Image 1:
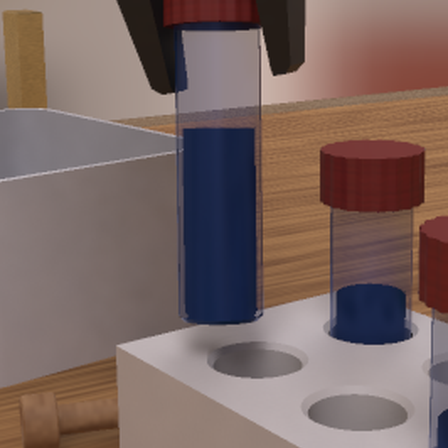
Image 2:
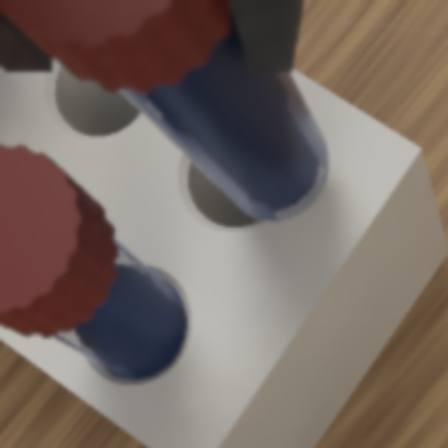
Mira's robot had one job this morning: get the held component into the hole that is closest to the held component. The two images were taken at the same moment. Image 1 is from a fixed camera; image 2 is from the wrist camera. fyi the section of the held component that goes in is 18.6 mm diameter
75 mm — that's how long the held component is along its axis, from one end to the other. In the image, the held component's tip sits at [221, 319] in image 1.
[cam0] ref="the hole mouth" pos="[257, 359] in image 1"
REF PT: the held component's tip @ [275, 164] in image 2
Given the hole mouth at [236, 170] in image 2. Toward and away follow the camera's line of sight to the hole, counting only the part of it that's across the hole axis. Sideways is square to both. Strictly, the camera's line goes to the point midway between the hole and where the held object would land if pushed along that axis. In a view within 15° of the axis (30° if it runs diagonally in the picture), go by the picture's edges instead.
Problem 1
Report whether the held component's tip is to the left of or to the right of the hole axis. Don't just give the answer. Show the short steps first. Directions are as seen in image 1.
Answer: Tip at [221, 319], hole at [257, 359]
Gap along the axis ≈ 7.1 mm
Pushed straight in, it lands at [221, 349]
Its miss has a component of 35.7 px to the left
Scale that way ≈ 4.62 px/mm
Offset = 35.7 / 4.62 = 7.7 mm
=> left
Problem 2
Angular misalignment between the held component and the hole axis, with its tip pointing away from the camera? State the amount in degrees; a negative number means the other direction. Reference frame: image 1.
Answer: -10
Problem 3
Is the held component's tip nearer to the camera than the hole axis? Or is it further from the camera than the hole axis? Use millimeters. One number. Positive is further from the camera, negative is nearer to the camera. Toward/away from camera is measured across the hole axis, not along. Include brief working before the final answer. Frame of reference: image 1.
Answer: Image 1: tip at [221, 319], hole at [257, 359]
Image 2: tip at [275, 164], hole at [236, 170]
Let g be the gap along the axis, d the offset away from image 1's camera, and s the offset to the right in image 1
s ≈ -7.7 mm
In image 1 it looks 8.7 mm out along the axis: 0.93 g + 0.36 d + 0.01 s = 8.7
In image 2 it looks -2.9 mm out along the axis: 0.52 g - 0.82 d + 0.22 s = -2.9
Solving: g = 7.1 mm, d = 6.0 mm
=> 6.0
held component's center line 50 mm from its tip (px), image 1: [218, 88]
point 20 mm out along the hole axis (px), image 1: [256, 269]
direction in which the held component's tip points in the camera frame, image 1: [0.01, 1.00, 0.04]
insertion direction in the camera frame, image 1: [0.02, 0.98, 0.22]
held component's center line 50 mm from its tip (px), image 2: [175, 30]
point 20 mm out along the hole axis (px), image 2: [194, 110]
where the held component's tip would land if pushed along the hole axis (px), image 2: [287, 184]
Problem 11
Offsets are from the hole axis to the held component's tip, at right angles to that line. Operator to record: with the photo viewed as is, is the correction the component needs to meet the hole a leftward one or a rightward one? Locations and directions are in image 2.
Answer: Leftward
